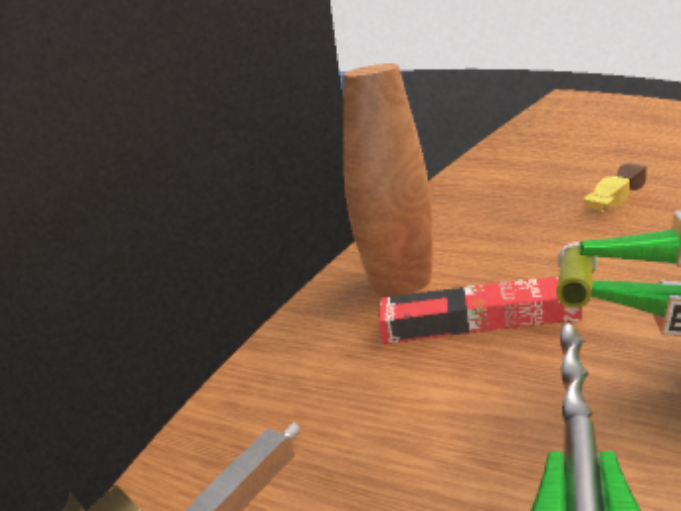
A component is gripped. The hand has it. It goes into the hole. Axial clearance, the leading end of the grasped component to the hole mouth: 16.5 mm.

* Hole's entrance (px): (574, 293)
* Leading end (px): (572, 332)
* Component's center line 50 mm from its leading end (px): (578, 417)
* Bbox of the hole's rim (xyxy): [561, 282, 586, 304]
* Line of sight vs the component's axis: 27 degrees
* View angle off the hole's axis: 28 degrees
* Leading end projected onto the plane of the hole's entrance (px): (574, 308)
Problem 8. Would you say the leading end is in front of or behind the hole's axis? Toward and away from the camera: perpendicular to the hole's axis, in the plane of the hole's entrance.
Behind
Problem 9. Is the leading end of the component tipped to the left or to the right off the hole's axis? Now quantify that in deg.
Left, 4 degrees
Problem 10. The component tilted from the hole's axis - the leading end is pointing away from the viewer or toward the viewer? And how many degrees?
Away, 5 degrees
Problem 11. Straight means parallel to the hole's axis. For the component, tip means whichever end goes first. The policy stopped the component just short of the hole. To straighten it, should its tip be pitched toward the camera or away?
Its tip should be pitched toward the camera.
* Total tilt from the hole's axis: 7 degrees
